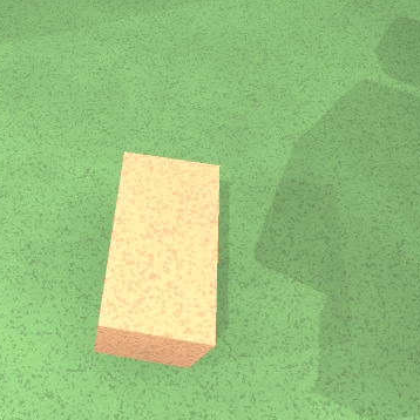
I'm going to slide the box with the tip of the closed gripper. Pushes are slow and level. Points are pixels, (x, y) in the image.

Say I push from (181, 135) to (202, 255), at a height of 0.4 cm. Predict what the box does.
It slides, and turns clockwise by about 25° (seen from above).
